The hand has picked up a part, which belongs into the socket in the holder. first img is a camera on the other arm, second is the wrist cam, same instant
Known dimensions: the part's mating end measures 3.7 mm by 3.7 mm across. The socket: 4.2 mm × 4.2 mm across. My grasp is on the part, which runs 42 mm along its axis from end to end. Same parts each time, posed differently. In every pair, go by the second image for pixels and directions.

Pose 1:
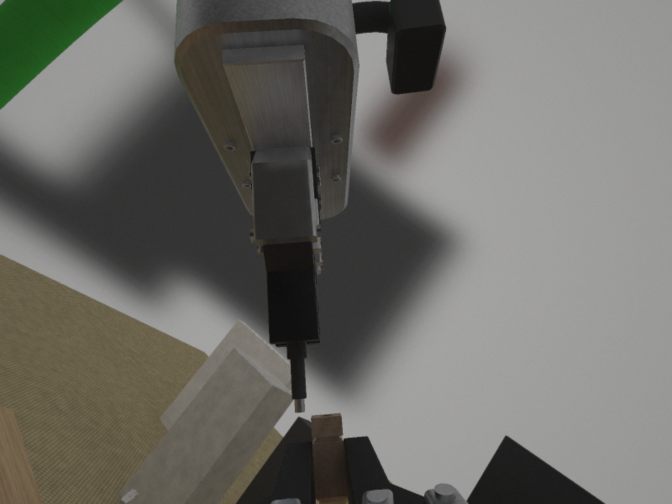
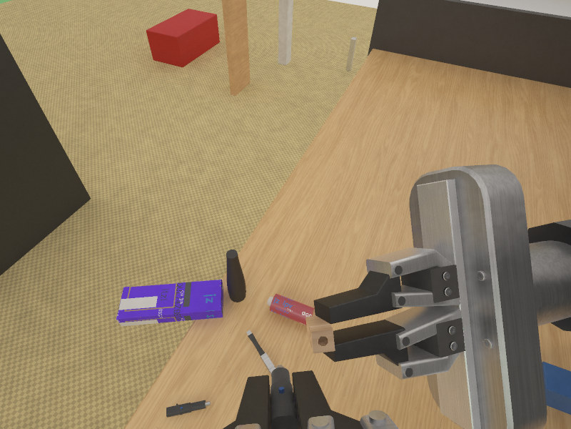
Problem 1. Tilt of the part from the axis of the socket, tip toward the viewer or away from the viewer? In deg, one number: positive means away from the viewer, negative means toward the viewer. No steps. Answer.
0

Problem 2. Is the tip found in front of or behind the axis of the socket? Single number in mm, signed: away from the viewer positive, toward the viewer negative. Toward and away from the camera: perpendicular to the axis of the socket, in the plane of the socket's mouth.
7

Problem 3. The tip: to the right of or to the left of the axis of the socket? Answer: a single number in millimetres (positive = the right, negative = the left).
-21
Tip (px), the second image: (279, 368)
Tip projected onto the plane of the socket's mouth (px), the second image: (279, 368)
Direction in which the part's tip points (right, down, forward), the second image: [-0.05, 0.01, 1.00]
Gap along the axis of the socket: 0 mm

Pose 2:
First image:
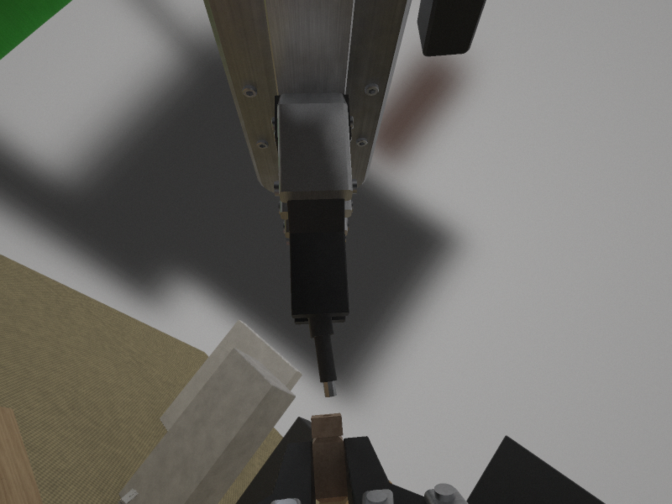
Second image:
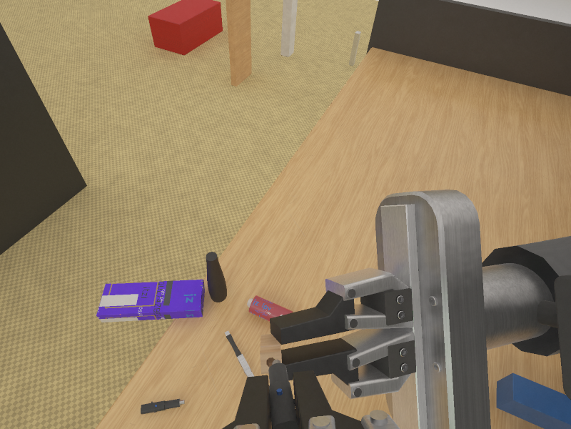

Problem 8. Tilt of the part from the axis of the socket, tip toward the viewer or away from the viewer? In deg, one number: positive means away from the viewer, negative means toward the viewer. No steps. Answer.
-4

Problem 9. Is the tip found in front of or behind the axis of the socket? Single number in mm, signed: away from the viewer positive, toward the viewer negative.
-2

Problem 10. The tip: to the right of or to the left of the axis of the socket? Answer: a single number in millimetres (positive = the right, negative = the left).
2
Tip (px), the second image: (276, 363)
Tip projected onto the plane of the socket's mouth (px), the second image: (276, 357)
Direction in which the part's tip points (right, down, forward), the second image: [-0.10, -0.08, 0.99]
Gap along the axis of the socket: 6 mm

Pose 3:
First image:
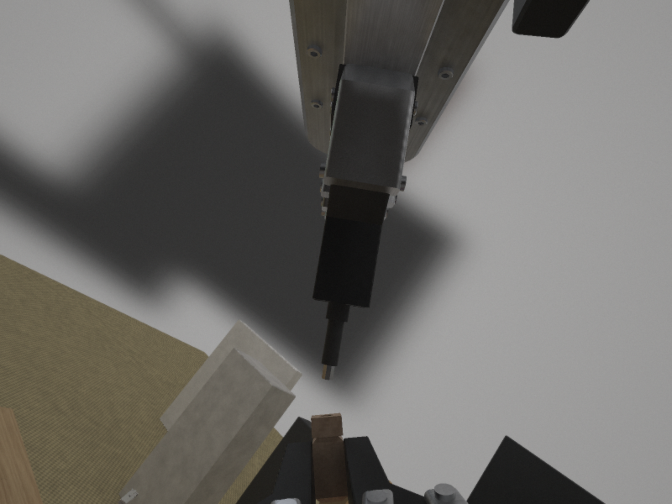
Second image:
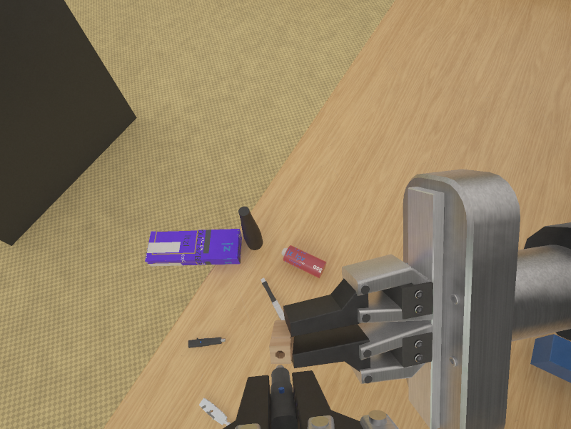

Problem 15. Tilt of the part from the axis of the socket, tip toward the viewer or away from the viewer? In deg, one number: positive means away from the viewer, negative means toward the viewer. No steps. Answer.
15

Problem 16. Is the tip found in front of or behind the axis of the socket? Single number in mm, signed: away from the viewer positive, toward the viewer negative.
-1

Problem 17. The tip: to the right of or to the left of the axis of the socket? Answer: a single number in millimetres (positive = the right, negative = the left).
1
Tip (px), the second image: (279, 368)
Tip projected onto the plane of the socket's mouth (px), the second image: (282, 352)
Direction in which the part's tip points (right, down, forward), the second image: [-0.05, 0.01, 1.00]
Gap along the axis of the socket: 11 mm

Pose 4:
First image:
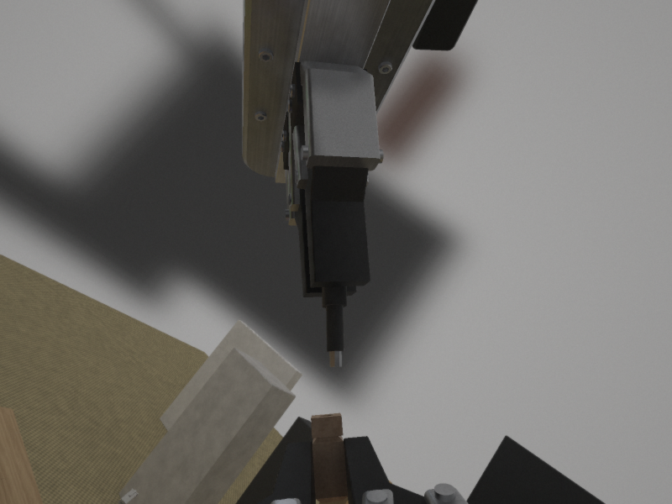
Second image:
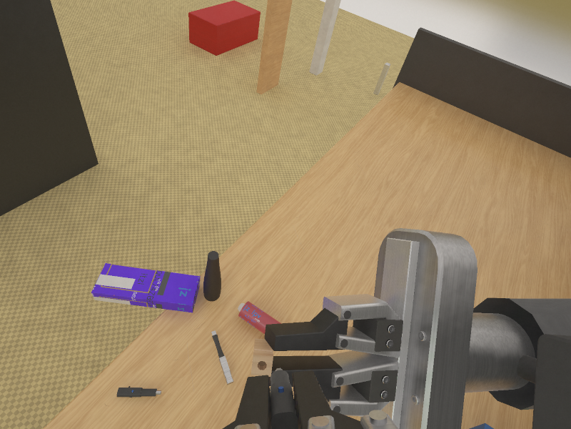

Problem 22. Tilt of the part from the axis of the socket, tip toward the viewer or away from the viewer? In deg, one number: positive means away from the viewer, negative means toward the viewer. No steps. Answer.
3

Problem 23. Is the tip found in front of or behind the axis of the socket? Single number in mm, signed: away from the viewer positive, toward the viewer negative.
-3

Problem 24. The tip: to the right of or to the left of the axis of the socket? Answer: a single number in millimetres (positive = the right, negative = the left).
8
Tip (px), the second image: (279, 372)
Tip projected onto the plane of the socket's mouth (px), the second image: (278, 358)
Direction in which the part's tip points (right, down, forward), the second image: [-0.06, 0.07, 1.00]
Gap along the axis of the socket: 15 mm

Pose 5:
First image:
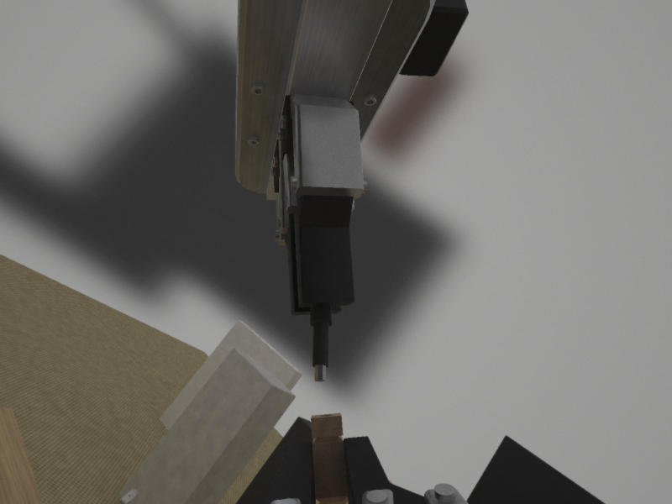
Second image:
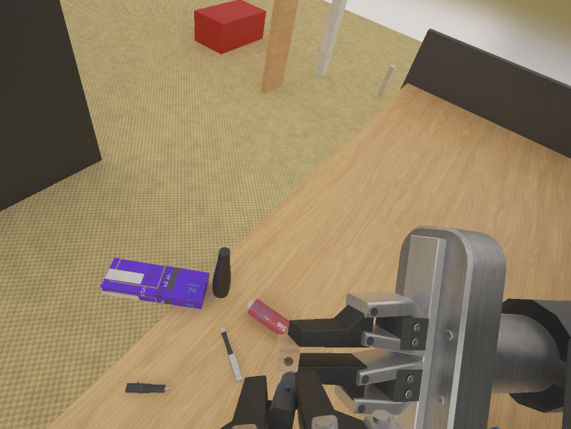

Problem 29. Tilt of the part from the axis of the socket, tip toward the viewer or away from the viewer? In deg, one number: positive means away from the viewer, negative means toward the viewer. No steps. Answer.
7

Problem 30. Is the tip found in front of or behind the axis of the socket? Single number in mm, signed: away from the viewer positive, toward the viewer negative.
1

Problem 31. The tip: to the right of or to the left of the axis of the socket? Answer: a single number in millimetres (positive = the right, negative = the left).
0
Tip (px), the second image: (291, 375)
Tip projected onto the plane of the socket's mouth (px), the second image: (289, 364)
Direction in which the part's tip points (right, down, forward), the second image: [0.10, 0.12, 0.99]
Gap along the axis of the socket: 11 mm
